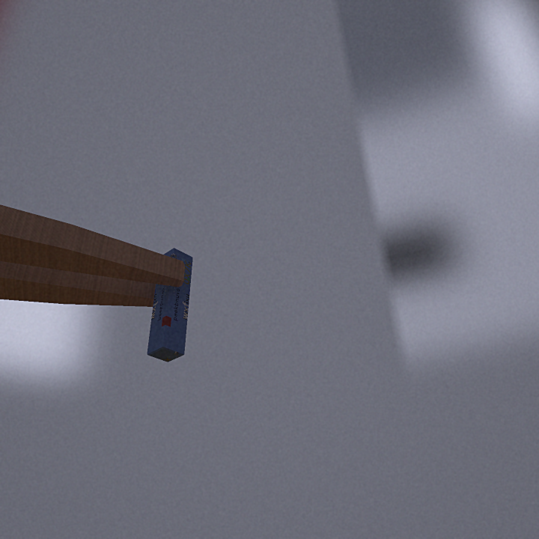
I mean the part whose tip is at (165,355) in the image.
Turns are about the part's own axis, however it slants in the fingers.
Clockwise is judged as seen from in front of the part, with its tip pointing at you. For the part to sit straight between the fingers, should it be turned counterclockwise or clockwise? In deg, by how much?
counterclockwise, 27°
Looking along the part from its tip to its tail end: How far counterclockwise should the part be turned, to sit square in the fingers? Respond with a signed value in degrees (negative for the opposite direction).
27
